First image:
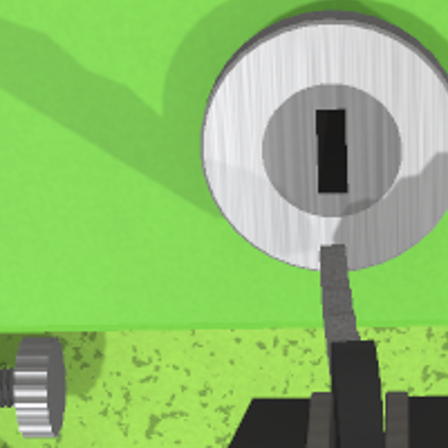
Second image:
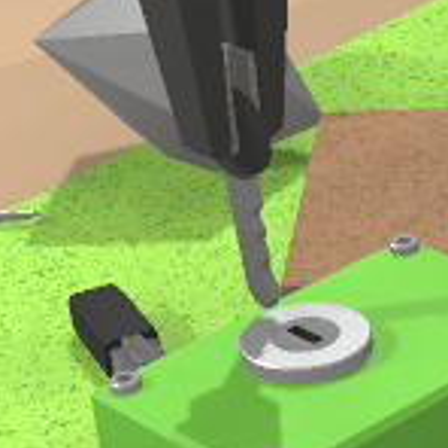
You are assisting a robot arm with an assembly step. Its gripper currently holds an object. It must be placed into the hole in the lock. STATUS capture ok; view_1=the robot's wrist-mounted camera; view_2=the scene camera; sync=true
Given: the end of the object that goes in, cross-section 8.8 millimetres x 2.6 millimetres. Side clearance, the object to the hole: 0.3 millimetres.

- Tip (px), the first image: (332, 265)
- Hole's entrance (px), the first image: (331, 151)
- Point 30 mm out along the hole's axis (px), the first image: (321, 266)
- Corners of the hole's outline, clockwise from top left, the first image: (315, 109), (345, 108), (348, 193), (318, 193)
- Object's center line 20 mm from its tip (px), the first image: (343, 345)
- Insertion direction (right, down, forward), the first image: [0.05, -0.49, 0.87]
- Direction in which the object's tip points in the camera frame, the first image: [-0.03, -0.47, 0.88]
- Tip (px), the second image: (268, 305)
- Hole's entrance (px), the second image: (305, 334)
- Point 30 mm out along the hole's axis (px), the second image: (290, 203)
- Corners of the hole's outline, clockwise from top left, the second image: (285, 330), (296, 324), (325, 338), (314, 344)
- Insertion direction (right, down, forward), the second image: [0.06, 0.83, 0.56]
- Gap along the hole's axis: 3 mm
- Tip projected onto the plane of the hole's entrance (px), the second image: (269, 316)
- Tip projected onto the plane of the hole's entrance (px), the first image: (332, 255)
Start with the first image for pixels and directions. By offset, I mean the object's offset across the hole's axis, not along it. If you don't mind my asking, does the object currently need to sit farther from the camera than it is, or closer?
closer
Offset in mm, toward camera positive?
-12 mm
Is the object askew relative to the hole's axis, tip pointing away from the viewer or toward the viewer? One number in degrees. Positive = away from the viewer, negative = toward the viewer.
1
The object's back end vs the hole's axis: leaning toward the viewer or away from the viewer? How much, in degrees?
1° toward
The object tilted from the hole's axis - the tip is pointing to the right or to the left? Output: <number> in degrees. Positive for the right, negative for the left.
-5
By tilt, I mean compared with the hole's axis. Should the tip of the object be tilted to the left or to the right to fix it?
The tip should be tilted to the right.
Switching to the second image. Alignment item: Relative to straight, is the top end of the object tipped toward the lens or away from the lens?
The top end is tipped 4° toward the lens.
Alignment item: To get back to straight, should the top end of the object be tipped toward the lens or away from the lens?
The top end should be tipped 4° away from the lens.
